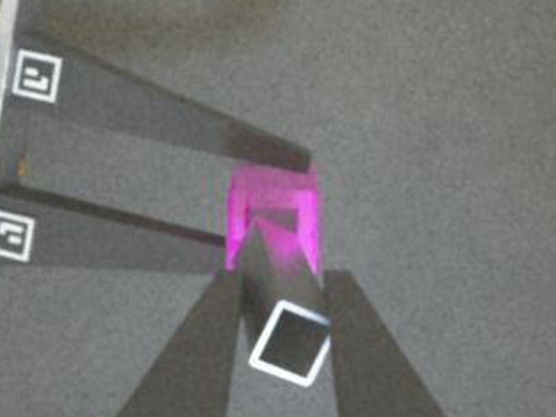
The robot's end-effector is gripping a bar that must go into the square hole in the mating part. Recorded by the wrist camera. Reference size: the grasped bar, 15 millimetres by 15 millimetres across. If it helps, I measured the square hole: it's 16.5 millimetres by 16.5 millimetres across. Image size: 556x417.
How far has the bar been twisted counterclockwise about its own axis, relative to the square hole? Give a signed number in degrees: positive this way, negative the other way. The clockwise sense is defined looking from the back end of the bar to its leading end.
-27

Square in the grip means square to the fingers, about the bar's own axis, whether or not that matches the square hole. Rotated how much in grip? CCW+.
-27°

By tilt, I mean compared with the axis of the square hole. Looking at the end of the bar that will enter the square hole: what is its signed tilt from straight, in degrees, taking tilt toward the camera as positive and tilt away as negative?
-2°

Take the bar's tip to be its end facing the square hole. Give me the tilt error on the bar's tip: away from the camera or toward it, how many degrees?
Away from the camera, 2°

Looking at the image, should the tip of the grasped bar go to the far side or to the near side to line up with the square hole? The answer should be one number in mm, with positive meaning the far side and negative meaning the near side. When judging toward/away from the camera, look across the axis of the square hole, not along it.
0.1

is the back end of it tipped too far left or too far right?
right

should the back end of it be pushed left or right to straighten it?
left
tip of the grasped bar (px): [264, 248]
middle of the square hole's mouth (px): [271, 234]
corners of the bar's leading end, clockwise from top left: [253, 215], [298, 235], [275, 281], [230, 262]
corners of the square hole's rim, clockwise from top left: [245, 207], [298, 208], [297, 260], [244, 259]
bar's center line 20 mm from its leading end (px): [275, 283]
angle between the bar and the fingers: 11 deg
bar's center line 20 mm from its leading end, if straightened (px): [261, 285]
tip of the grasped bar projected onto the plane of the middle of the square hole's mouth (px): [265, 233]
